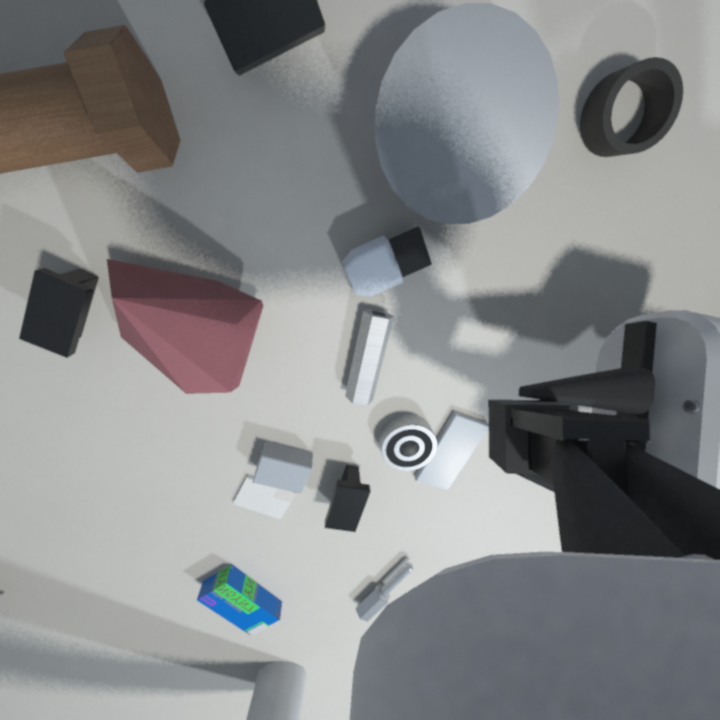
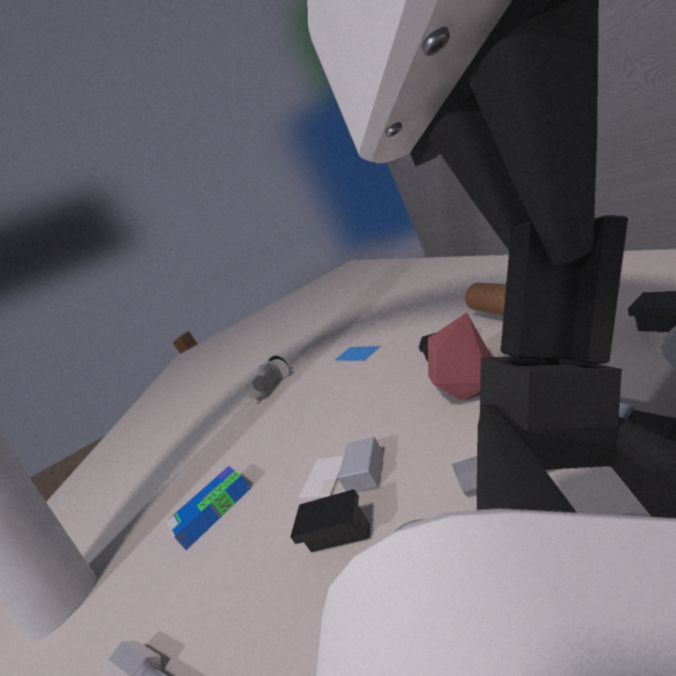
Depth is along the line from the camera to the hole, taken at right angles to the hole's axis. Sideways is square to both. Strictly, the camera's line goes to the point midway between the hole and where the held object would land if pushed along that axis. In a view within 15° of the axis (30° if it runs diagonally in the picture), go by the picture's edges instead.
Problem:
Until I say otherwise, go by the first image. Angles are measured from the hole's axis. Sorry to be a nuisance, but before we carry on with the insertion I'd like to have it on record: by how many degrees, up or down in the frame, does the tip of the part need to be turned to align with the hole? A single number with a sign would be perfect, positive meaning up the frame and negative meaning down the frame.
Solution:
+3.0°

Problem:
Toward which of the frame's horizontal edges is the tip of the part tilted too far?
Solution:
Toward the bottom edge
